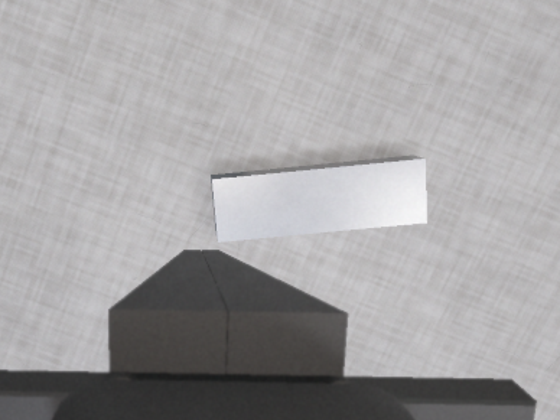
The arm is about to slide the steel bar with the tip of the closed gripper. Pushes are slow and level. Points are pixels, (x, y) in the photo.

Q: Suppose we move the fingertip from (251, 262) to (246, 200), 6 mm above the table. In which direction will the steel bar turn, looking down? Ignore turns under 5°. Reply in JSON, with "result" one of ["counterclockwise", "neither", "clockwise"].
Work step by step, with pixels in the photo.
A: In the photo, it goes mostly up.
The center of mass is at (316, 198).
The push's line passes left of the center of mass.
Pushing up, left of the center of mass, turns it clockwise.
Answer: {"result": "clockwise"}
